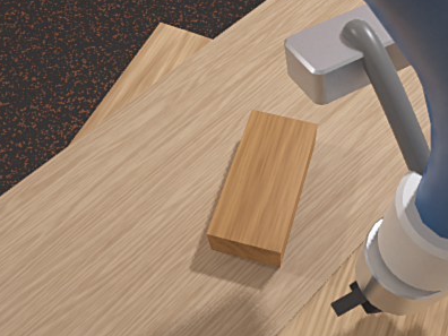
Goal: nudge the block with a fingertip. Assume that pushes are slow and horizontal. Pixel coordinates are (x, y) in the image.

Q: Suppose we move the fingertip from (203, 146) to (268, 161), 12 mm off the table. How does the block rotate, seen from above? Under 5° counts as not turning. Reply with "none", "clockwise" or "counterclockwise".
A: clockwise
